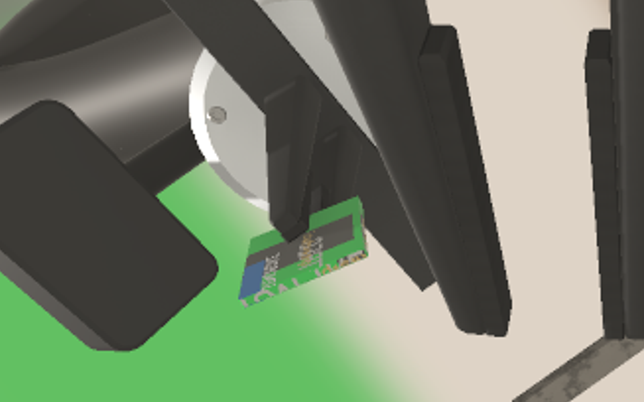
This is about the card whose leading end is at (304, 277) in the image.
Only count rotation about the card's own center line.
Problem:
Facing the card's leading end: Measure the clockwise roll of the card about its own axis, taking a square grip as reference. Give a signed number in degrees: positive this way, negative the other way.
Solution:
14
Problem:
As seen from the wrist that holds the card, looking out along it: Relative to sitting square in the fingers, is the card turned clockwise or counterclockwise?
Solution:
Counterclockwise
